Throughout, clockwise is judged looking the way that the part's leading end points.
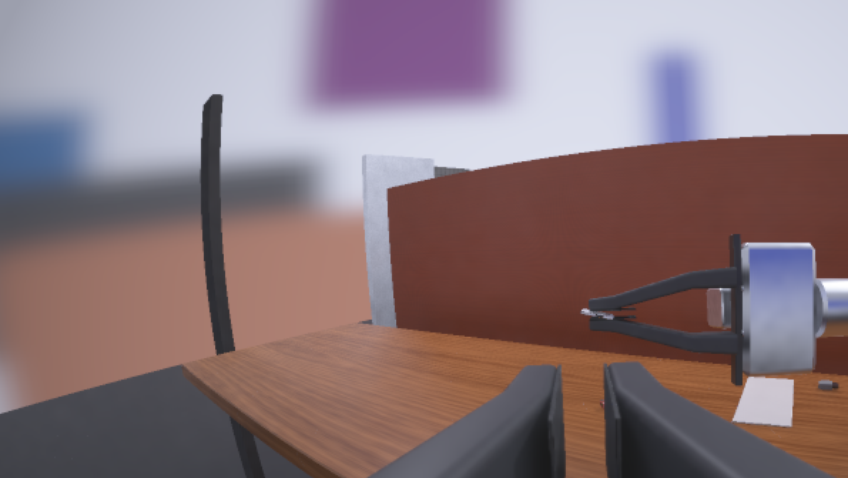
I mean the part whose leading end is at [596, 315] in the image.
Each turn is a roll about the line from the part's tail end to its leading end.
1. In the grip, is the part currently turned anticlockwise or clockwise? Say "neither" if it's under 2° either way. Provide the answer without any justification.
anticlockwise
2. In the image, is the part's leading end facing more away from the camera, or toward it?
toward
